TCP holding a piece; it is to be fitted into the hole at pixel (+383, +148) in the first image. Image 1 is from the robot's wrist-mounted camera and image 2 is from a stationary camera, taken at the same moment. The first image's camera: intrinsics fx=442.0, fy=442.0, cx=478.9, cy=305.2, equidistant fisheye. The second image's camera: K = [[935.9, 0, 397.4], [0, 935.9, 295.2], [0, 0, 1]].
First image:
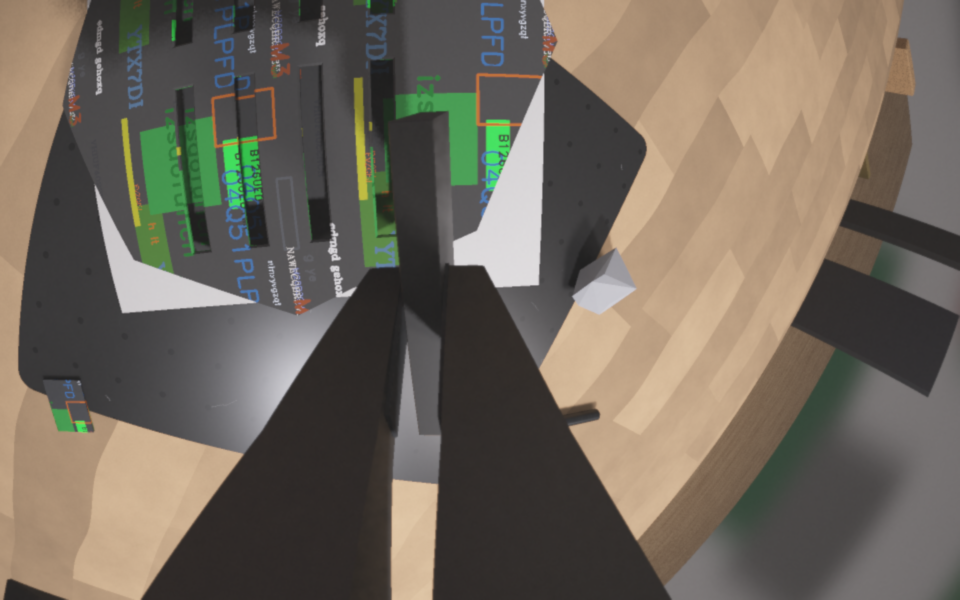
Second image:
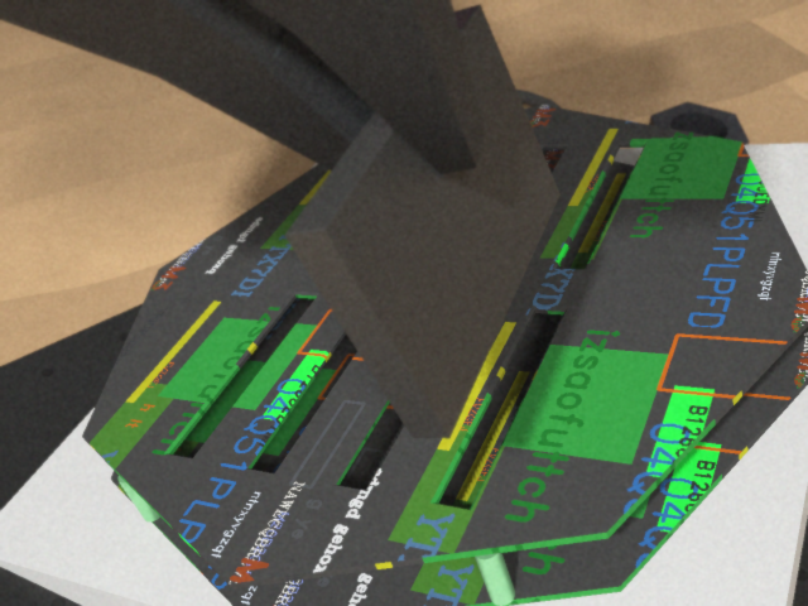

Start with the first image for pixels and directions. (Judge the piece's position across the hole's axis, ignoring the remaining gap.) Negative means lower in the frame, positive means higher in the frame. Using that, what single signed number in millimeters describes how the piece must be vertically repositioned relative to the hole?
+19.4 mm

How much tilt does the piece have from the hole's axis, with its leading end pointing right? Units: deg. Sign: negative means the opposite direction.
8

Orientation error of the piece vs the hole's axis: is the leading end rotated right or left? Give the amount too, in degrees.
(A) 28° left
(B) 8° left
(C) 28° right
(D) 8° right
D

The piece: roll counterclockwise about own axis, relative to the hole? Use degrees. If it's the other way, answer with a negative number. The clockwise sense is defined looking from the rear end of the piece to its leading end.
1

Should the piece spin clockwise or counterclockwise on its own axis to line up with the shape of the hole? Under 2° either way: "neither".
neither

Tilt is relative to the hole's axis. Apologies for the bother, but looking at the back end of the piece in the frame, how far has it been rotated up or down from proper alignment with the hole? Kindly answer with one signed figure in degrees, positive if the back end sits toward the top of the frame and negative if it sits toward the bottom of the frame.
-4°

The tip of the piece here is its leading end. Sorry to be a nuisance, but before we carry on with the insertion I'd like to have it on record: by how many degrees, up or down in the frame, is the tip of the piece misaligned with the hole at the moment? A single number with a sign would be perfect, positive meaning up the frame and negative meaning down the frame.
+4°
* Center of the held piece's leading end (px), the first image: (439, 231)
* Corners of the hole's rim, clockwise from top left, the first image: (369, 59), (392, 58), (399, 234), (377, 236)
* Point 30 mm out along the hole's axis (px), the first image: (377, 153)
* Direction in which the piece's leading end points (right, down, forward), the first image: [-0.01, -0.45, 0.89]
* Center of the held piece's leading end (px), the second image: (494, 303)
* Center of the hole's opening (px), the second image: (505, 396)
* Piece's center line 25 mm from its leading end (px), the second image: (434, 185)
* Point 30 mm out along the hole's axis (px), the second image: (472, 287)
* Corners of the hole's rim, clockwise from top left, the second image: (534, 307), (564, 309), (469, 507), (434, 500)
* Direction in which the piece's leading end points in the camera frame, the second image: [0.42, 0.74, 0.52]
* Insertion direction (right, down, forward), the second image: [0.28, 0.78, 0.56]
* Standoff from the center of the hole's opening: 42.7 mm
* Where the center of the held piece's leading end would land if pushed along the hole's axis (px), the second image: (543, 474)
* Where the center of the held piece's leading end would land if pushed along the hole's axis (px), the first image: (431, 202)
